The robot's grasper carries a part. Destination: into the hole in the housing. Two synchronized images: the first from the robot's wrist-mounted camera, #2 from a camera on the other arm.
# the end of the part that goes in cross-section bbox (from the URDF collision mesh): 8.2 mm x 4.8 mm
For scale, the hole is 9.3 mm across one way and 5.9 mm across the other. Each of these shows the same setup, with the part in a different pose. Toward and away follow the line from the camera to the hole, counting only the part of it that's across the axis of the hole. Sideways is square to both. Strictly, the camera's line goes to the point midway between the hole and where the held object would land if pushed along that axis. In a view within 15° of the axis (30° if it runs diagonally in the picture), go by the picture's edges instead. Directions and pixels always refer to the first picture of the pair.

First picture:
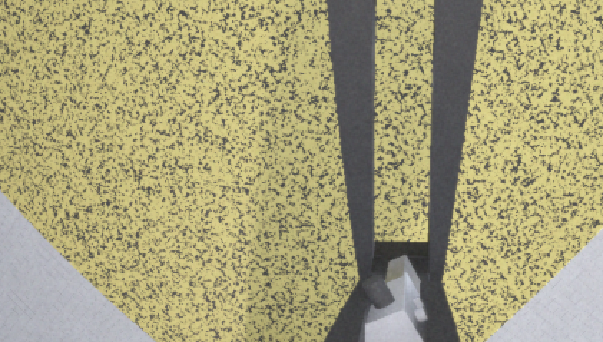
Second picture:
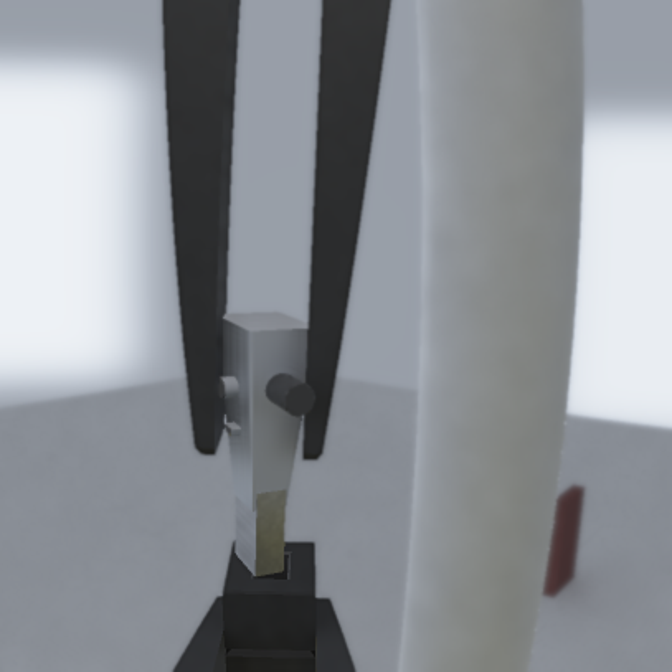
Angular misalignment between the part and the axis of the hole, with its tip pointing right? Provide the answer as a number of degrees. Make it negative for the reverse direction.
2
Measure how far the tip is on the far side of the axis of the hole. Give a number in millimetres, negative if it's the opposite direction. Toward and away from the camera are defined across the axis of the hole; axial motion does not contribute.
-14.1
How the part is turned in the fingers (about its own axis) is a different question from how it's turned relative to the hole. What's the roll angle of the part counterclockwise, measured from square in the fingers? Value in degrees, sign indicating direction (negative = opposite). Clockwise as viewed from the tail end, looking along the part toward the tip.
27
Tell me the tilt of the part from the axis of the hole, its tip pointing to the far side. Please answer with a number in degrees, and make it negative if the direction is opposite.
-1
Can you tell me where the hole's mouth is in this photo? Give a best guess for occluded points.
[400, 305]

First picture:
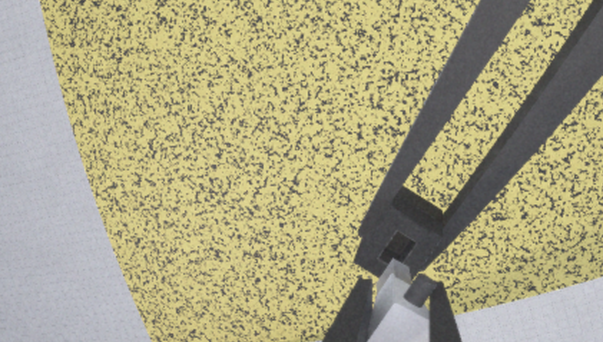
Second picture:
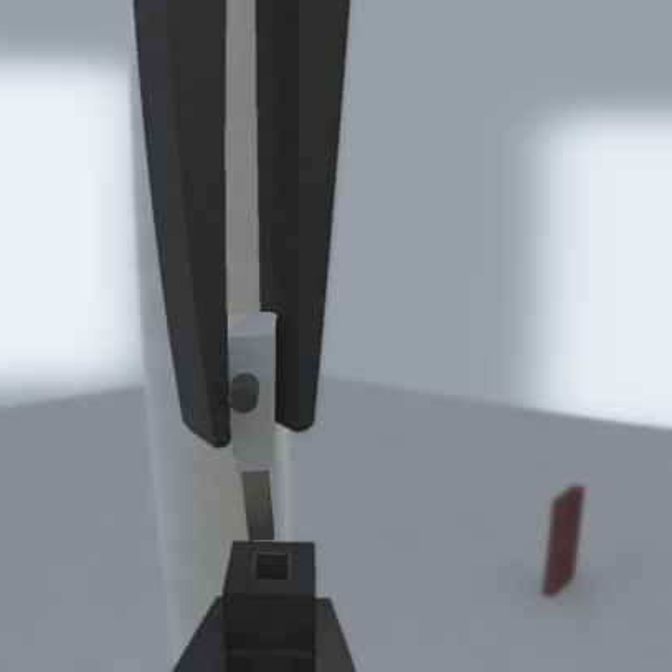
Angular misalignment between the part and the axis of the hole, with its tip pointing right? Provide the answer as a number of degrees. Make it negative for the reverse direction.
-5
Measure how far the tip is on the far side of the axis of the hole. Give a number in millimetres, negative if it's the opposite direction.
4.8
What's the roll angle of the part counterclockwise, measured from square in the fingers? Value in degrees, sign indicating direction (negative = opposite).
-31
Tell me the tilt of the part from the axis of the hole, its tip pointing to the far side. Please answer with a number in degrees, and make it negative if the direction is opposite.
3
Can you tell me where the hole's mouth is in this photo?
[397, 251]

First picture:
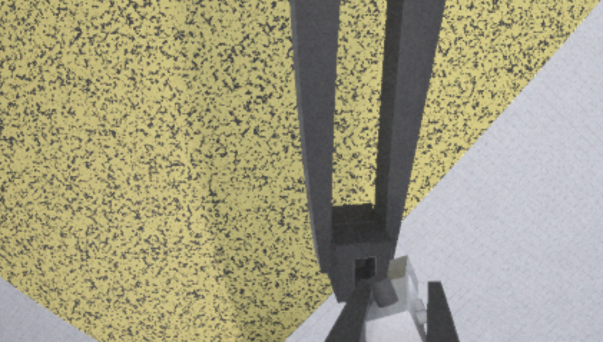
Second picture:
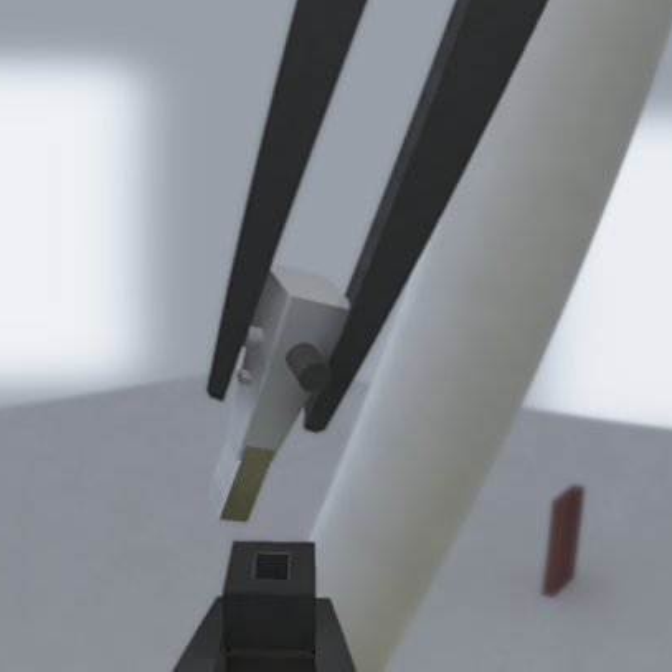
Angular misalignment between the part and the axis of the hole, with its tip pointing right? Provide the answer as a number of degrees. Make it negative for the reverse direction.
15
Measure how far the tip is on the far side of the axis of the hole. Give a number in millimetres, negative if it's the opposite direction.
-5.9
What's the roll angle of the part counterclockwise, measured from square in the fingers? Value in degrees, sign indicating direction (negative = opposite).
20
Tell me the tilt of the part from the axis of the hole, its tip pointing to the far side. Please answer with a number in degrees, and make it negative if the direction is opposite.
15
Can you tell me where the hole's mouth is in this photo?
[365, 273]

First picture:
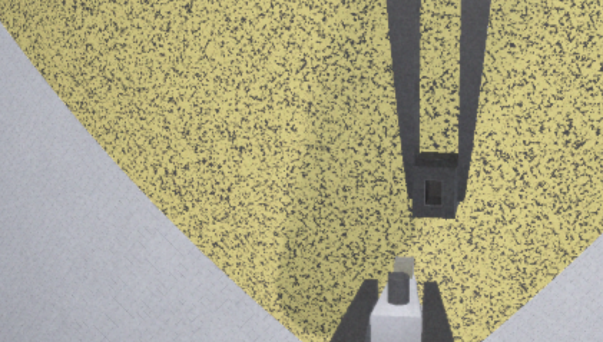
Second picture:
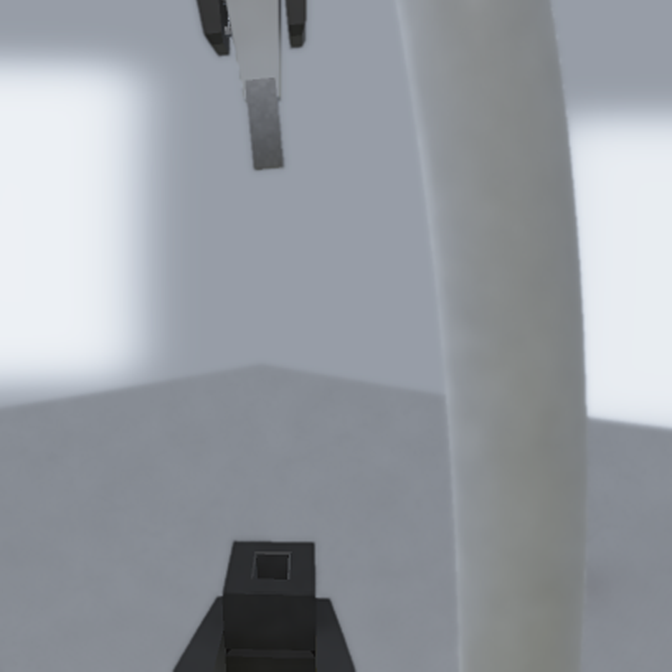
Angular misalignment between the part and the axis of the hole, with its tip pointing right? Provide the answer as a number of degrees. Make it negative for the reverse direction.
-6
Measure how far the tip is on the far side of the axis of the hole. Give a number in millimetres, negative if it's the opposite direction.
1.5
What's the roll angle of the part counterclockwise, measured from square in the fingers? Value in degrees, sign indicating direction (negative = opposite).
0
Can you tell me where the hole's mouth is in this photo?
[433, 193]

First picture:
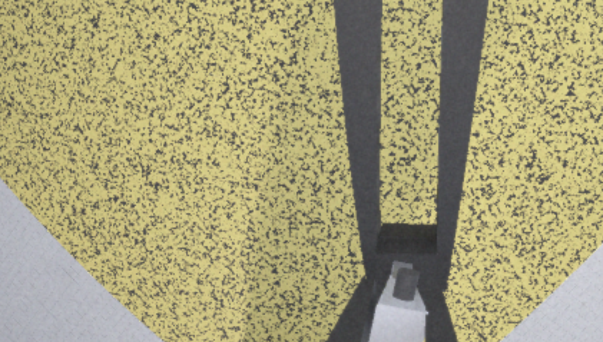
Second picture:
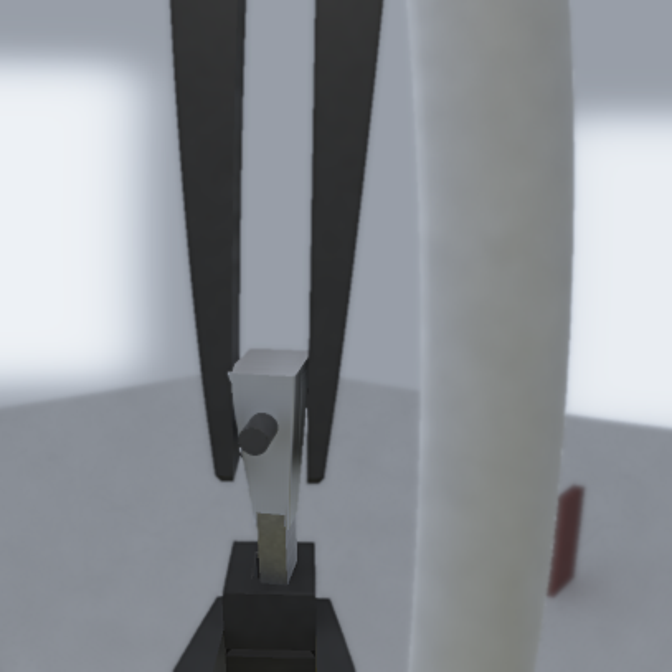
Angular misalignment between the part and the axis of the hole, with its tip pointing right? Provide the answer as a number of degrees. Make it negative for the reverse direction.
-1
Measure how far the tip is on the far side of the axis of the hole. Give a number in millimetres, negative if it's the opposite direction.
-3.3
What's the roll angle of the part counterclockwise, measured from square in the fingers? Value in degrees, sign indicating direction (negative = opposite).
-11
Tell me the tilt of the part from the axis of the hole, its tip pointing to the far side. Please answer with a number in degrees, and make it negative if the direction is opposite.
3
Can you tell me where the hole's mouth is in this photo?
[405, 288]

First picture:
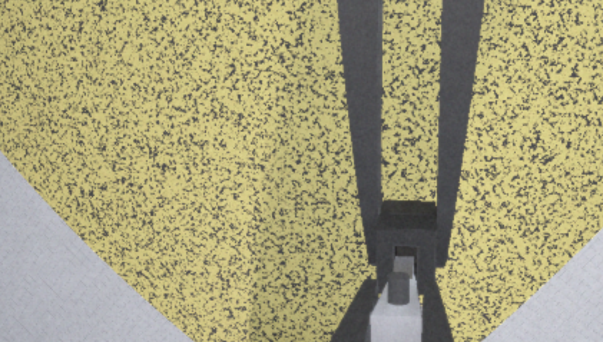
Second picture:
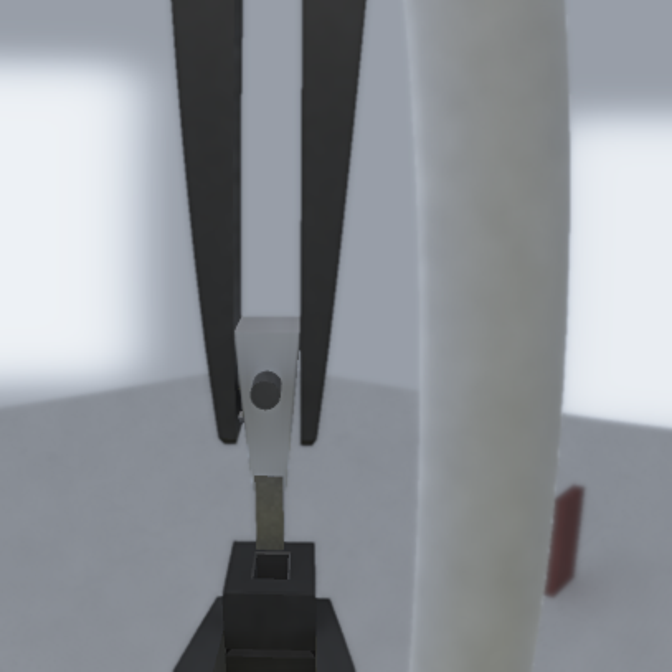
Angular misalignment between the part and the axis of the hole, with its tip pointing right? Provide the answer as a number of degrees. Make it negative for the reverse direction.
0
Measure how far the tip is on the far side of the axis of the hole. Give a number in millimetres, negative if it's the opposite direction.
0.0
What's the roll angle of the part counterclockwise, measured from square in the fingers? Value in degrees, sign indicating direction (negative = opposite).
0
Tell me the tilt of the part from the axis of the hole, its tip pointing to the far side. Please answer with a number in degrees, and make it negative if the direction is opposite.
0
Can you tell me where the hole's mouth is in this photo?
[405, 263]
